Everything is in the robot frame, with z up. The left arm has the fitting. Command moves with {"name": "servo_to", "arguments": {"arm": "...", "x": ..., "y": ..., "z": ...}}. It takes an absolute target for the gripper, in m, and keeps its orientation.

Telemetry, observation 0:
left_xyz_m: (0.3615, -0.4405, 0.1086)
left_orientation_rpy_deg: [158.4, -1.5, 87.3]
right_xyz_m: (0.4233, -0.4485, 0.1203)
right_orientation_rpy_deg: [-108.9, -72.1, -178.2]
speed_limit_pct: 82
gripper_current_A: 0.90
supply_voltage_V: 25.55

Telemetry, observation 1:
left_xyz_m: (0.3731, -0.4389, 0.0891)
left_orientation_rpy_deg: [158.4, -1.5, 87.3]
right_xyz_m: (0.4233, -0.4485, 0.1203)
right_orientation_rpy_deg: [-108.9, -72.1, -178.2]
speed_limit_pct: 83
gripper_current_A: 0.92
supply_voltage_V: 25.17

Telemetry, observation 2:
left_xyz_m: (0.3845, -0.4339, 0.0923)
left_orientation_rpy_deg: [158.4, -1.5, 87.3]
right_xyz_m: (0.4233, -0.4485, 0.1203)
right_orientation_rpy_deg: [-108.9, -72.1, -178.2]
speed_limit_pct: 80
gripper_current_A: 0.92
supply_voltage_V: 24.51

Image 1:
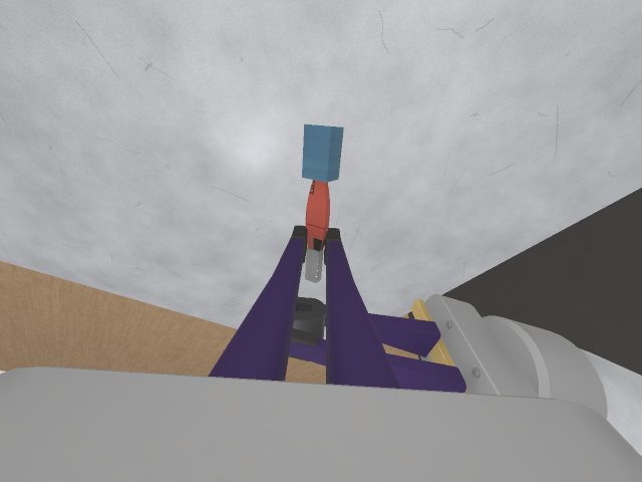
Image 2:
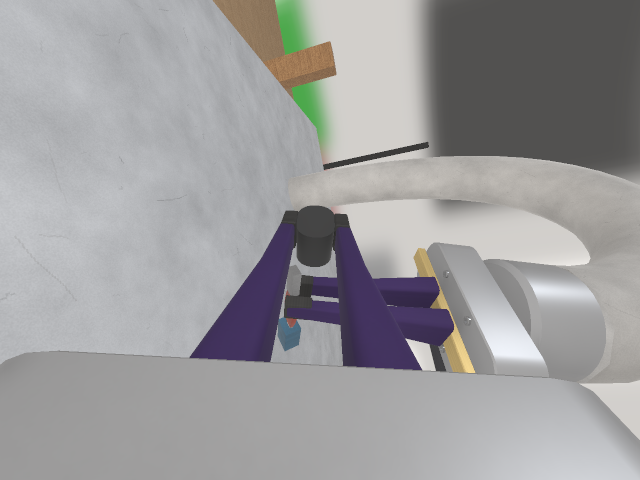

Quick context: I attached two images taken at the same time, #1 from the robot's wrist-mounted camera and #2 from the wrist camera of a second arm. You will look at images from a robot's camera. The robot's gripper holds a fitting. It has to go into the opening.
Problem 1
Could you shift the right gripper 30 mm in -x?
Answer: {"name": "servo_to", "arguments": {"arm": "right", "x": 0.3933, "y": -0.4485, "z": 0.1203}}
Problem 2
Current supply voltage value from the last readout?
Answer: 24.51 V
